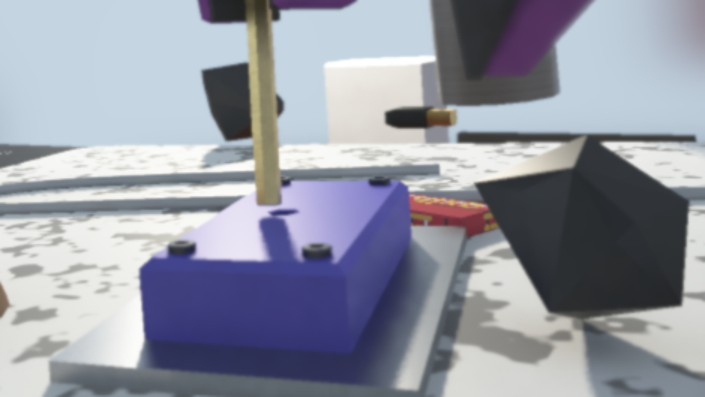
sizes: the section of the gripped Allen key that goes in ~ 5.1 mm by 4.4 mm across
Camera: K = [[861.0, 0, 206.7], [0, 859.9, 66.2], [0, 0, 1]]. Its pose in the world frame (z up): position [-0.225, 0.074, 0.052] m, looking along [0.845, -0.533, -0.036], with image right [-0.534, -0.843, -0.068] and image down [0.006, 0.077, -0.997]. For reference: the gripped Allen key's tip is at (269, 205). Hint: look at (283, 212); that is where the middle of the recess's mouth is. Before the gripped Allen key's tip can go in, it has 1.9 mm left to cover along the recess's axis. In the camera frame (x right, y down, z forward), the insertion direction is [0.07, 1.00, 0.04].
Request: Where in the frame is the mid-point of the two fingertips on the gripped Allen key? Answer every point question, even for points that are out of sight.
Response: (275, 15)

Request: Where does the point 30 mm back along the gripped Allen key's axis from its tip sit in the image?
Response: (260, 50)

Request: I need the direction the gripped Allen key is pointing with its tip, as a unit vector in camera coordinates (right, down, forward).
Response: [0.05, 0.99, -0.09]

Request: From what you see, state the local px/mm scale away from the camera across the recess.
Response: 1.1

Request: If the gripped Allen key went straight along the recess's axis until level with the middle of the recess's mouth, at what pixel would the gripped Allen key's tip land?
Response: (269, 215)

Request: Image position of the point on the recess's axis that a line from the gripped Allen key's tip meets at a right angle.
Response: (282, 202)

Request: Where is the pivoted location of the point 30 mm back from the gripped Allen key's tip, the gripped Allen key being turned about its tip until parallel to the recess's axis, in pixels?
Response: (259, 49)

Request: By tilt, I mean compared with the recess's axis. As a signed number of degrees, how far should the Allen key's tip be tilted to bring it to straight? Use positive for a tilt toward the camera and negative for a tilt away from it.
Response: -8°

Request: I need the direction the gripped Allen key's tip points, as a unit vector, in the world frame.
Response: [-0.10, 0.09, -0.99]

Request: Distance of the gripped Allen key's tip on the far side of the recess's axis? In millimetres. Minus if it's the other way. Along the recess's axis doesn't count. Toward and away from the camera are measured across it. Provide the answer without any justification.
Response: -2

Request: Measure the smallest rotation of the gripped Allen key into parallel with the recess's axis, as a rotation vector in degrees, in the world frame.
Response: [-5, -6, 0]

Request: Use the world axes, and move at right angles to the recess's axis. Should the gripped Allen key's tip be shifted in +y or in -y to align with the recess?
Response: -y

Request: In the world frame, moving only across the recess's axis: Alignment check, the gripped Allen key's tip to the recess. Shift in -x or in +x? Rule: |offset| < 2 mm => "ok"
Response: ok

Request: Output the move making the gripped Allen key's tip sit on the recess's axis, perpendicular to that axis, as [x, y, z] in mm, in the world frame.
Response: [0.0, -3.3, 0.0]
